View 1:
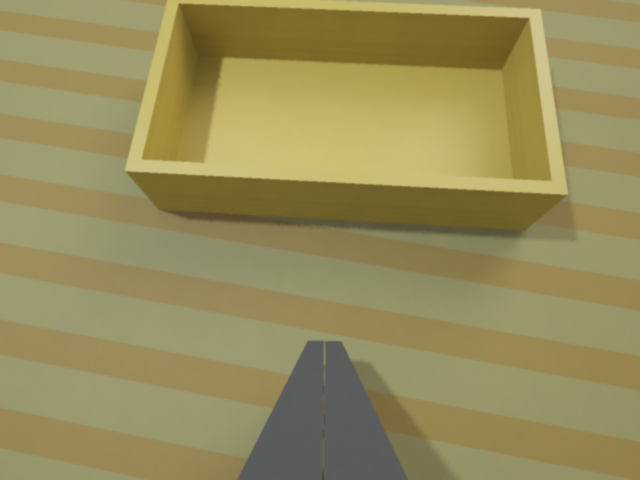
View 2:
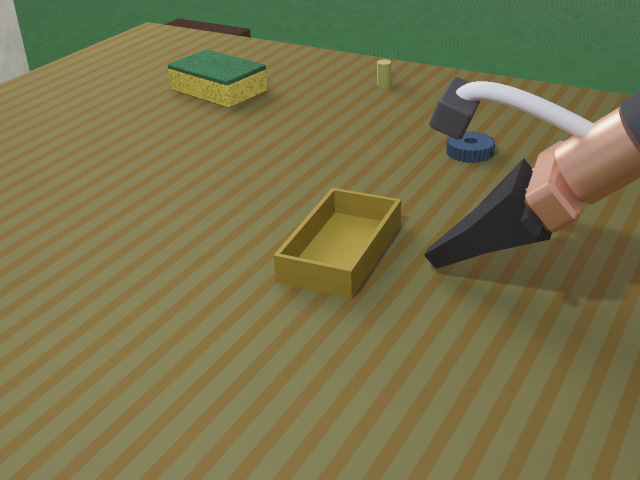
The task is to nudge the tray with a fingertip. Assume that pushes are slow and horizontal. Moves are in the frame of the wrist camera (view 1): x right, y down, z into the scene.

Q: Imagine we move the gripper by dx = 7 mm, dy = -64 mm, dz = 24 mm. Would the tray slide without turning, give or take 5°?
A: Yes
